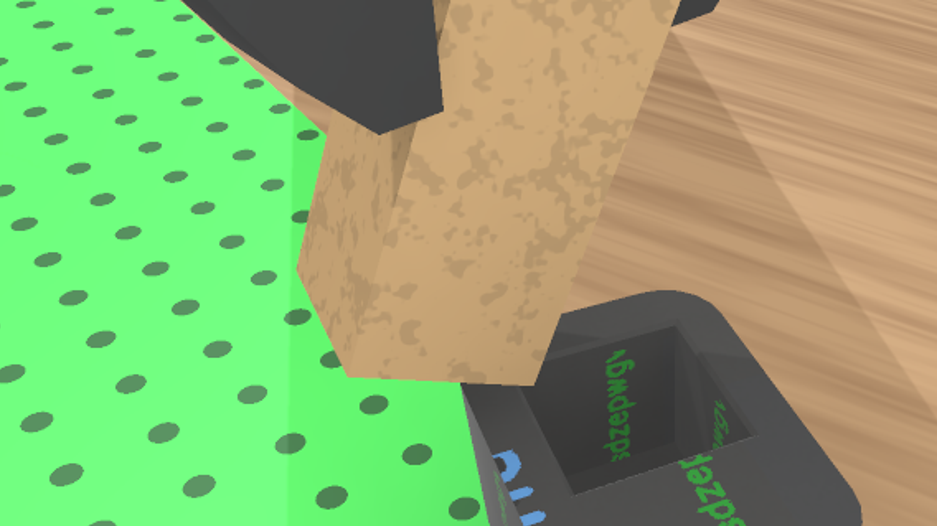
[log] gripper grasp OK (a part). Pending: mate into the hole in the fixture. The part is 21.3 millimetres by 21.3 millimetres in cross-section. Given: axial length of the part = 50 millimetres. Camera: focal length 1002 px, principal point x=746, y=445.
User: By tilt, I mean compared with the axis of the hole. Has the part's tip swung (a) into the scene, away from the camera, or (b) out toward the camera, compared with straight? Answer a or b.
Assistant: b
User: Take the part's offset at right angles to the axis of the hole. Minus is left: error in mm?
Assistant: -23 mm
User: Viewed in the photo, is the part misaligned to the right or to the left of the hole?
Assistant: Left
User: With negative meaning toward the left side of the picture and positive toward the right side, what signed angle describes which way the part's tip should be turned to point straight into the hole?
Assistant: +24°
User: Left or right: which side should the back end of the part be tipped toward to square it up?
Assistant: Left
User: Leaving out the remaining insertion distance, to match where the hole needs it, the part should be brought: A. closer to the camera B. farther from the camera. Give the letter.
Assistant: A
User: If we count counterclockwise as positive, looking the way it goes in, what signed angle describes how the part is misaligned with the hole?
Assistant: 3°
